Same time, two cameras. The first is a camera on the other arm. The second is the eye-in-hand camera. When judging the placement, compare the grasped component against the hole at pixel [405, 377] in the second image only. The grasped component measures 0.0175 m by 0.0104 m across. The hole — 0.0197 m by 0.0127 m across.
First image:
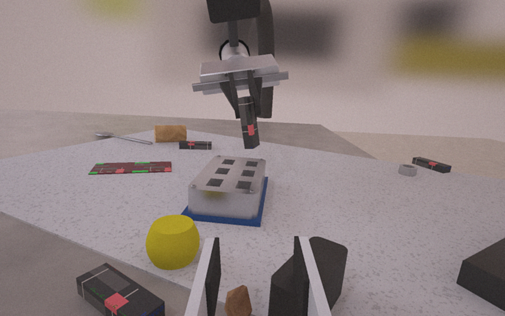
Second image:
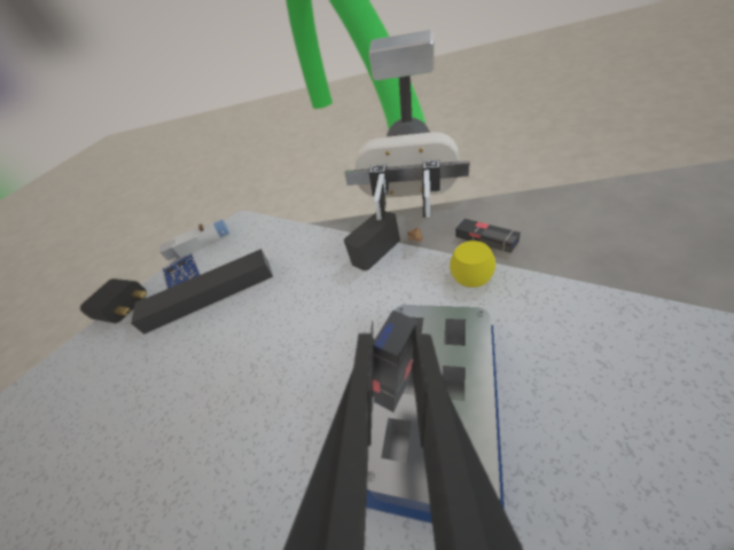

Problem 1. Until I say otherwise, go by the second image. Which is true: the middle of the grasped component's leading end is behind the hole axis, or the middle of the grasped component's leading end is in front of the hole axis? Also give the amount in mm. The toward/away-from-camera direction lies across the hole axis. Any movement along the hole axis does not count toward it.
17.3 mm in front

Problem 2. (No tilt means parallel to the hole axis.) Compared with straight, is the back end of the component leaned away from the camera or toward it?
Toward the camera
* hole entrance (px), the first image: (248, 173)

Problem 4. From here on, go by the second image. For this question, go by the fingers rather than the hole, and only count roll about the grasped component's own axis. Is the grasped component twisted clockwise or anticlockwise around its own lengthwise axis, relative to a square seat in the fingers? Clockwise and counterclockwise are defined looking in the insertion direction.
clockwise
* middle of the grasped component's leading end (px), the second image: (391, 391)
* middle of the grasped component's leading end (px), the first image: (252, 146)

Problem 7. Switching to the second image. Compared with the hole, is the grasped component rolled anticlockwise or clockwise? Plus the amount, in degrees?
17° clockwise

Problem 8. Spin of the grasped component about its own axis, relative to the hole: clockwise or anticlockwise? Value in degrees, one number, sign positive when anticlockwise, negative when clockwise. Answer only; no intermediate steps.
-17
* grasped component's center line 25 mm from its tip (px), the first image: (249, 123)
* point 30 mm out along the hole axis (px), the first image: (249, 144)
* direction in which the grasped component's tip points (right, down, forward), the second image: [0.03, 0.69, 0.73]
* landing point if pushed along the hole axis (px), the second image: (398, 411)
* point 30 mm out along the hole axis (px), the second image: (397, 349)
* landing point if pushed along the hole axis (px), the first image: (251, 167)
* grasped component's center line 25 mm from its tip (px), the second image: (393, 367)
